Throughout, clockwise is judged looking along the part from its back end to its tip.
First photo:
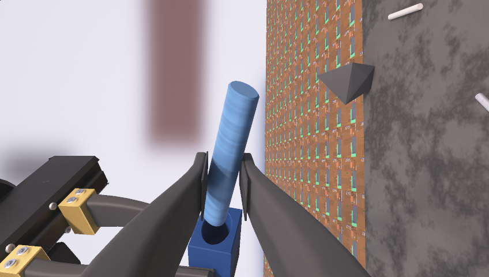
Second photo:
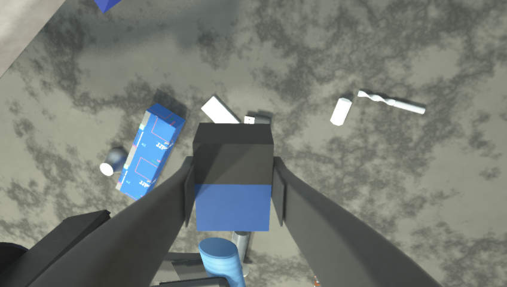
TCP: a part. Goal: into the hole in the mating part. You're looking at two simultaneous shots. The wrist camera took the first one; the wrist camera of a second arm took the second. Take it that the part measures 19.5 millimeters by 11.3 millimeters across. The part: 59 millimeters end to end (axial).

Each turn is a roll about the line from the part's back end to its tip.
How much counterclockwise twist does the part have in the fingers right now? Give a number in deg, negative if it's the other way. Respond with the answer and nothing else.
11
